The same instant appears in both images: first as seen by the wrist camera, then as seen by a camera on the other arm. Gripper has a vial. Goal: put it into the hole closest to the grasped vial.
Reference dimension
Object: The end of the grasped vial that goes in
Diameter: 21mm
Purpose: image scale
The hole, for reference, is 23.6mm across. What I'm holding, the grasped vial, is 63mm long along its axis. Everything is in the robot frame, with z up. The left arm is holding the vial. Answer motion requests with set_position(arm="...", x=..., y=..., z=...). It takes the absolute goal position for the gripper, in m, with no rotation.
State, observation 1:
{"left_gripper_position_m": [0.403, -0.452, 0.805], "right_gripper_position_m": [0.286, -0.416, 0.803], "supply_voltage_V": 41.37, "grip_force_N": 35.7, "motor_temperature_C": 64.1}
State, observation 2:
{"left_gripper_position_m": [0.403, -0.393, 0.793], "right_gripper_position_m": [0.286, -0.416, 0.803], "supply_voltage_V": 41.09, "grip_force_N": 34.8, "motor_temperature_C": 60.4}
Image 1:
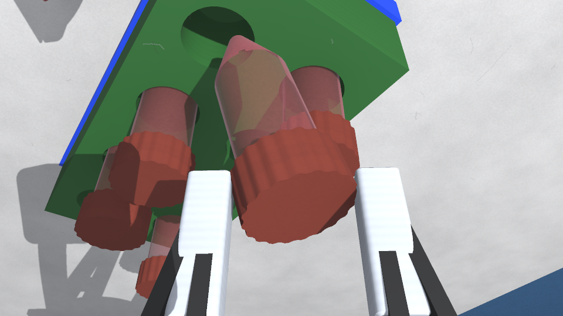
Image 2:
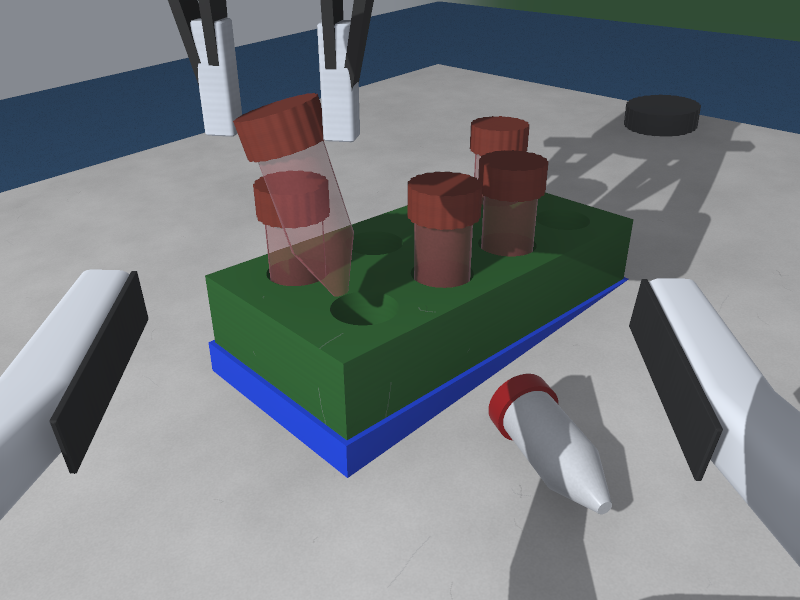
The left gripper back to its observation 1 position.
set_position(arm="left", x=0.403, y=-0.452, z=0.805)
